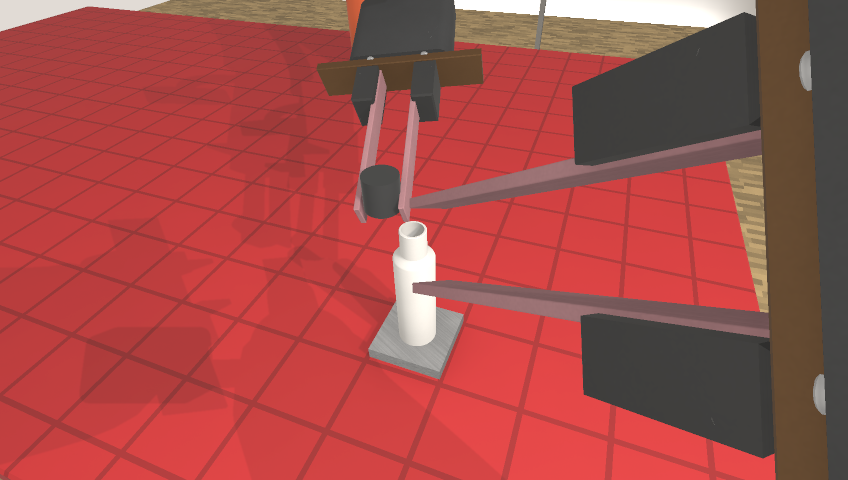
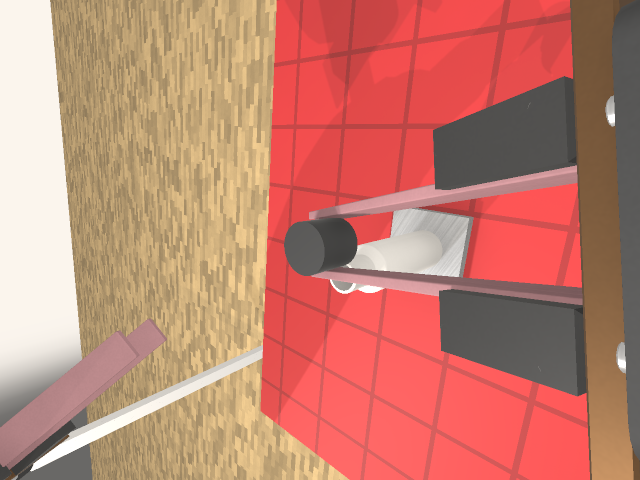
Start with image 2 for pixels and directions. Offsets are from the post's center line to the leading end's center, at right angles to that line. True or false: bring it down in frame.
True

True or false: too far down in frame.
False

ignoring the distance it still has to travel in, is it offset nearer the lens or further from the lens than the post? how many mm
nearer the lens, 10 mm

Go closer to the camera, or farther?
Farther.
